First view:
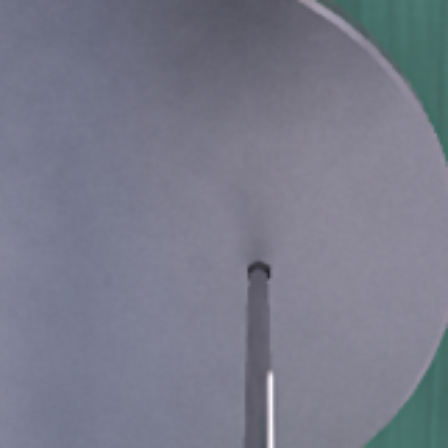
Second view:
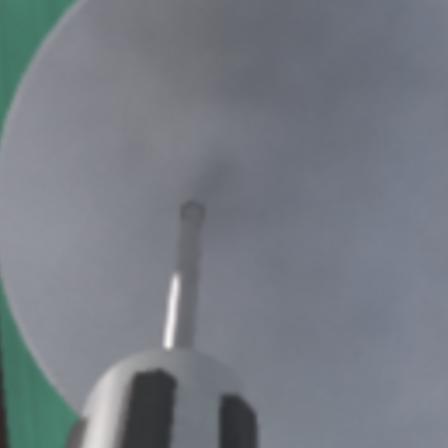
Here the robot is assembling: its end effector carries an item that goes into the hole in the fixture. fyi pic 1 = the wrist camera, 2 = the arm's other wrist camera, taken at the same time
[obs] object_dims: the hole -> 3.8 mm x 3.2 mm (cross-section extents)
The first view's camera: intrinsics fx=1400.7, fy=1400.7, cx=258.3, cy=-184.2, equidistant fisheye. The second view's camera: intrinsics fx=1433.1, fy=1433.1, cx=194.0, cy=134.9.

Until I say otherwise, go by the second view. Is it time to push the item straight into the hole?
Yes. It's lined up and straight, so slide it straight in.
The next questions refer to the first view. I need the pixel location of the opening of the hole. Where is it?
(258, 272)
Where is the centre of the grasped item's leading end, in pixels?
(258, 278)
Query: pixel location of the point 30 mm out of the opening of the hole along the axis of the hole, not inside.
(258, 368)
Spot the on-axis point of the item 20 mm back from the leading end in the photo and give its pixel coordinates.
(258, 339)
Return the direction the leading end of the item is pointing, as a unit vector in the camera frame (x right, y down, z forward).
[0.00, -0.07, 1.00]
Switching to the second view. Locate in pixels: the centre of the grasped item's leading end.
(192, 213)
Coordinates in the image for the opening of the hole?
(191, 213)
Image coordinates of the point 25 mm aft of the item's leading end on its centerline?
(187, 268)
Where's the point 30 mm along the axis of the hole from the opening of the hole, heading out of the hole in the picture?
(185, 280)
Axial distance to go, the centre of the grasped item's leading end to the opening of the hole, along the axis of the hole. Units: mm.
1.3 mm
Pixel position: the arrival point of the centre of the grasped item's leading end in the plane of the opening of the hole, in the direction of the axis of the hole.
(192, 211)
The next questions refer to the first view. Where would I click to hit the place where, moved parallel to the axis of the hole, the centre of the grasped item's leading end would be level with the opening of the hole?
(258, 274)
